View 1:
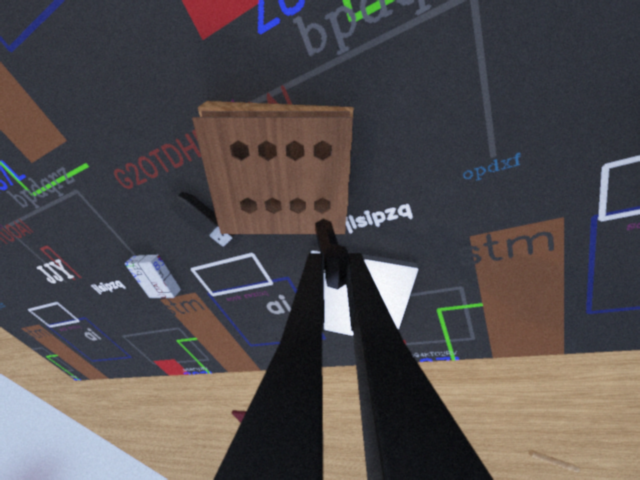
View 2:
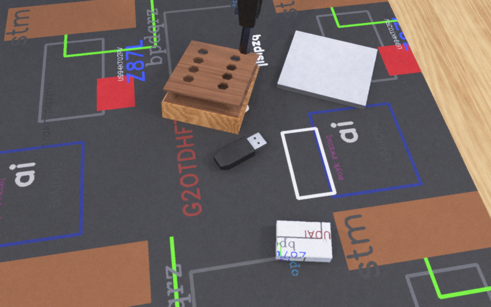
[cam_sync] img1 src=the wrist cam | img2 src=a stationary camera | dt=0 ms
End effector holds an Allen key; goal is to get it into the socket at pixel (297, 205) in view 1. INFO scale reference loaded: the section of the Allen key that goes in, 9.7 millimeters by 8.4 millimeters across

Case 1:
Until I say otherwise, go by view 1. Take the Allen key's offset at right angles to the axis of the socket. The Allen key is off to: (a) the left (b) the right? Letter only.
b
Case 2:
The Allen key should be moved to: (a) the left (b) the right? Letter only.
a
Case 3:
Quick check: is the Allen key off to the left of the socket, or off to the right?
It's off to the right.
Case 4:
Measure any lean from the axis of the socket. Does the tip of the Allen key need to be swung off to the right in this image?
Yes.
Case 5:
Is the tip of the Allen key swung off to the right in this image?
No.
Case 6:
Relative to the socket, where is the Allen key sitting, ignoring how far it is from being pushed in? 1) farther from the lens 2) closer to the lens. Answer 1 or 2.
1
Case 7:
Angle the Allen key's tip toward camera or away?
away
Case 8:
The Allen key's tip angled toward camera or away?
toward
